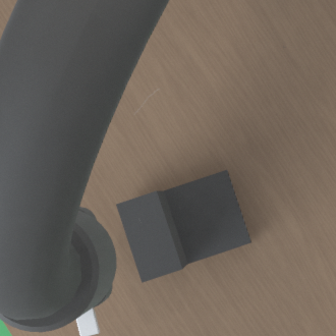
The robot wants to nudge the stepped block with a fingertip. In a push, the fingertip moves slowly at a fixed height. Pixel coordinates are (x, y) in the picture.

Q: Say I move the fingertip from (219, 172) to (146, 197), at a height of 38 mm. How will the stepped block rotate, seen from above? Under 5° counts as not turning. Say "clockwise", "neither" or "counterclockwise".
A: counterclockwise
